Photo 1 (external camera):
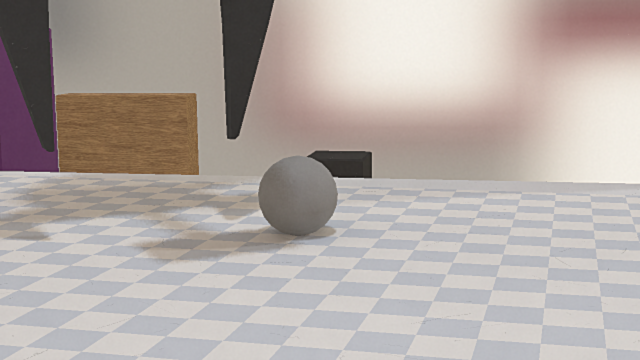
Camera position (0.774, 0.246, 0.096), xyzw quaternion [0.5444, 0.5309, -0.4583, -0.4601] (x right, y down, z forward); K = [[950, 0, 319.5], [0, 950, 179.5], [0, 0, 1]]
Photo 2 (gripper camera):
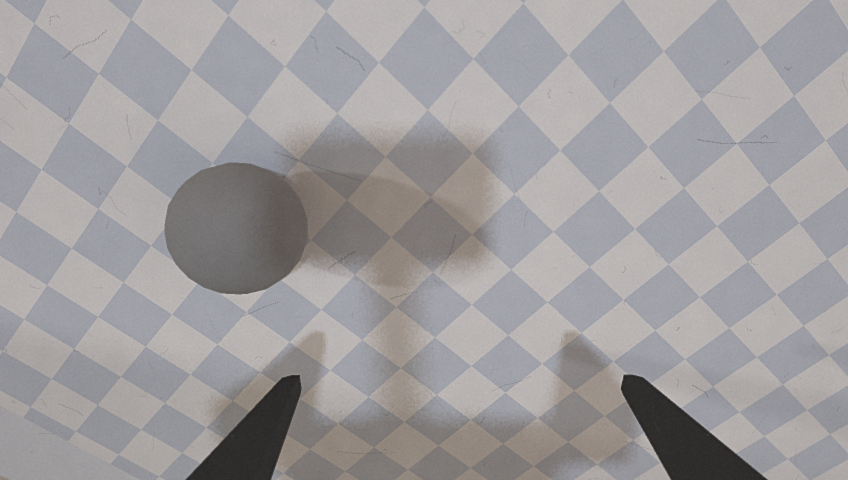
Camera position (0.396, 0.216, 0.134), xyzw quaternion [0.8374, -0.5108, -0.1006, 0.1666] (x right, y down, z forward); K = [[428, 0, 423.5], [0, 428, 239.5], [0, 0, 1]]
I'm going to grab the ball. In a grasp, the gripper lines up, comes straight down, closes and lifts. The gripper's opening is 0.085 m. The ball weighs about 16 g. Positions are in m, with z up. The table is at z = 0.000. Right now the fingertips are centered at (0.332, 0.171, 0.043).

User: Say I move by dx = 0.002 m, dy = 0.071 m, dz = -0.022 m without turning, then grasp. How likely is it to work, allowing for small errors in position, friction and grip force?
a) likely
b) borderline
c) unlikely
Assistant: a

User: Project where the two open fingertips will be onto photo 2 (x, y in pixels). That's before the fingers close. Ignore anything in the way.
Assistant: (86, 230) and (388, 230)

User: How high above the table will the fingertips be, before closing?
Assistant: 0.021 m

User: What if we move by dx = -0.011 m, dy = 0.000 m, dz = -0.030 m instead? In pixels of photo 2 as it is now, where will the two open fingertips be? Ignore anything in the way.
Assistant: (312, 346) and (564, 345)
